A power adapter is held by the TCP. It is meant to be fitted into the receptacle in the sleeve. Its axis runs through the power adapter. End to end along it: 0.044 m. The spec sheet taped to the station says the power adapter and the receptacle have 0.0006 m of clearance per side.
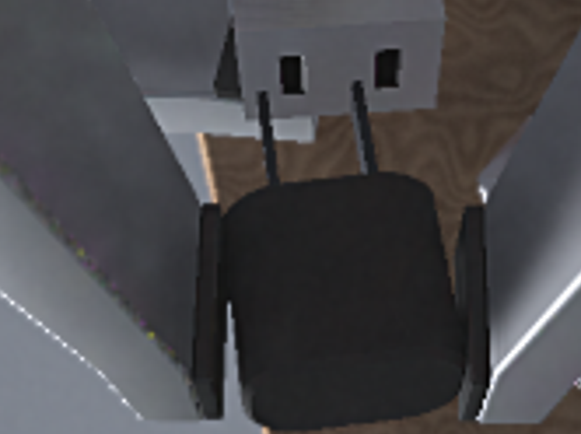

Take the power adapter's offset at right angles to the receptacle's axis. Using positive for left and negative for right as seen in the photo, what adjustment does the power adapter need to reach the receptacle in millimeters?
-4.5 mm

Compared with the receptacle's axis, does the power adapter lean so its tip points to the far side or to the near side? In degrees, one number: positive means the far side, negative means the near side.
1

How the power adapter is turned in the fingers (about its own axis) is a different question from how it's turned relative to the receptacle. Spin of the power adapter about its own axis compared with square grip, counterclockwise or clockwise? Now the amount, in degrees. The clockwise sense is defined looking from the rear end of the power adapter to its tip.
0°

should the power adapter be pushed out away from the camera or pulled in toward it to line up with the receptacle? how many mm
pulled in toward the camera, 2.8 mm

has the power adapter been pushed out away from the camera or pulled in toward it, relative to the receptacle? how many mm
pushed out away from the camera, 2.8 mm

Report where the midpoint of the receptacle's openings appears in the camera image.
(340, 72)

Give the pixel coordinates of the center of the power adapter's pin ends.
(309, 99)

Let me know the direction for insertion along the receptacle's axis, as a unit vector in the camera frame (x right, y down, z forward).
[-0.09, -0.90, 0.42]

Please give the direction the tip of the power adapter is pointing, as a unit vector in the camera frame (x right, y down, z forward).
[-0.14, -0.89, 0.44]

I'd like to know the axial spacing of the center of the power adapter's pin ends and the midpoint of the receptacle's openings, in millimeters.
1.8

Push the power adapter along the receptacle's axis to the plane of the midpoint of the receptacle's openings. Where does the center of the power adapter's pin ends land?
(308, 88)

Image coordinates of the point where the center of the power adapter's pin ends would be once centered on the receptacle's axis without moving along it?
(341, 83)
